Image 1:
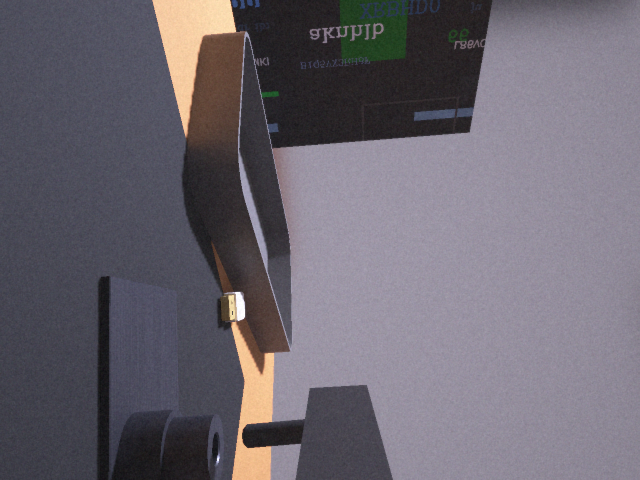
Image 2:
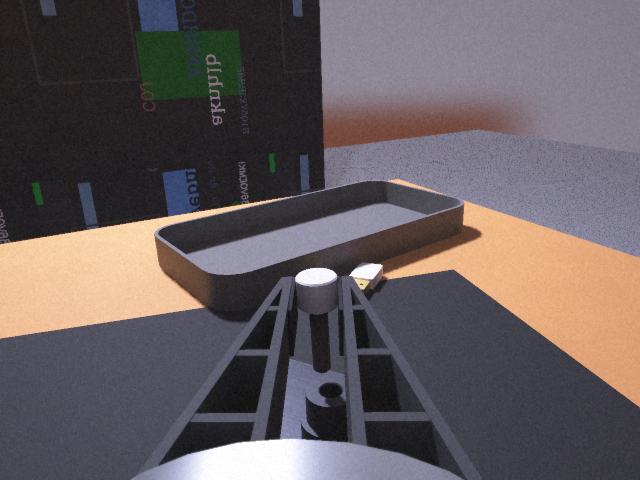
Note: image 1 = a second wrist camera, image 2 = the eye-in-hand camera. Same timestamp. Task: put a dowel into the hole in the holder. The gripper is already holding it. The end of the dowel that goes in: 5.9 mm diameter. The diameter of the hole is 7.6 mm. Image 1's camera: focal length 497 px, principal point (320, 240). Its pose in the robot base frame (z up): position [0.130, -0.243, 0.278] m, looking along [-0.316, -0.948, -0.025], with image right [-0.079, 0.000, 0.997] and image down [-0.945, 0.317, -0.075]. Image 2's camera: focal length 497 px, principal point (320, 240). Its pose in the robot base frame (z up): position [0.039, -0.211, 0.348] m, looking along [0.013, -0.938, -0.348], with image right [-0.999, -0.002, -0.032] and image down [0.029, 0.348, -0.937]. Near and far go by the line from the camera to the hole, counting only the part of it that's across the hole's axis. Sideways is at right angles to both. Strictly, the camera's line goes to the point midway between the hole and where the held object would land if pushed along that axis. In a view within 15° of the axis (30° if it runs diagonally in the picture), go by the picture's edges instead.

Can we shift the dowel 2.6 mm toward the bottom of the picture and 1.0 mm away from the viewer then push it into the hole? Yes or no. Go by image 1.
Yes. It's already straight, so go ahead.
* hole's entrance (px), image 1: (216, 449)
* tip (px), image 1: (243, 436)
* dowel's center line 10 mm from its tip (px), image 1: (281, 433)
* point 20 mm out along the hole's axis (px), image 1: (292, 444)
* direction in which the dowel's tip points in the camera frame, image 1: [-0.99, 0.10, 0.03]
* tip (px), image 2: (322, 369)
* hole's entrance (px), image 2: (330, 390)
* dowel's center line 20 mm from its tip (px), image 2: (318, 316)
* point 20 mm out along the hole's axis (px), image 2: (329, 338)
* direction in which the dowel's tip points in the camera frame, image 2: [0.06, 0.94, 0.35]
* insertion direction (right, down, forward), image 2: [0.03, 0.94, 0.35]
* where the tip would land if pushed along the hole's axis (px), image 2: (322, 388)
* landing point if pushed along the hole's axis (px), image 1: (215, 438)
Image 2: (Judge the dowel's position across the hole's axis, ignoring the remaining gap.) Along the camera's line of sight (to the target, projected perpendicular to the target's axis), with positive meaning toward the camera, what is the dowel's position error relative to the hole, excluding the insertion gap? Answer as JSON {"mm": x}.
{"mm": -0.9}
